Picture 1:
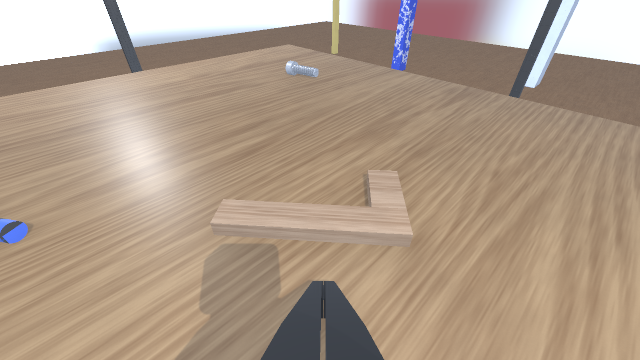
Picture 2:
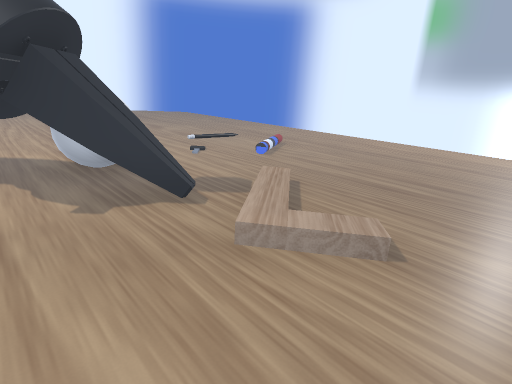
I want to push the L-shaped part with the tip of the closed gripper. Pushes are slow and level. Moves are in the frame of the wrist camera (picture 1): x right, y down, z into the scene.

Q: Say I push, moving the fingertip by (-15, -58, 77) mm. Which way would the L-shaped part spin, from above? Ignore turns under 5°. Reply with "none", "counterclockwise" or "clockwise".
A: clockwise

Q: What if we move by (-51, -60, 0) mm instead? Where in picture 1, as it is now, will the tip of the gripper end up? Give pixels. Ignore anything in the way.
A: (237, 188)
